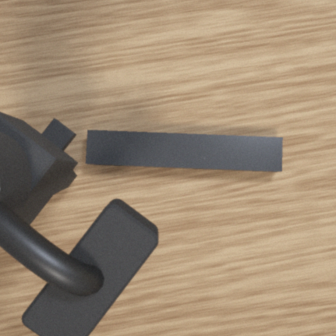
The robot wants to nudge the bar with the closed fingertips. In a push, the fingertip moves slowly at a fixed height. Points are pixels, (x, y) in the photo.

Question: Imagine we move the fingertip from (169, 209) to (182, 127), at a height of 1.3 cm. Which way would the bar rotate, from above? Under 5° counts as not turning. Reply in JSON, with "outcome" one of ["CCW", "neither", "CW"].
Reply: {"outcome": "CW"}
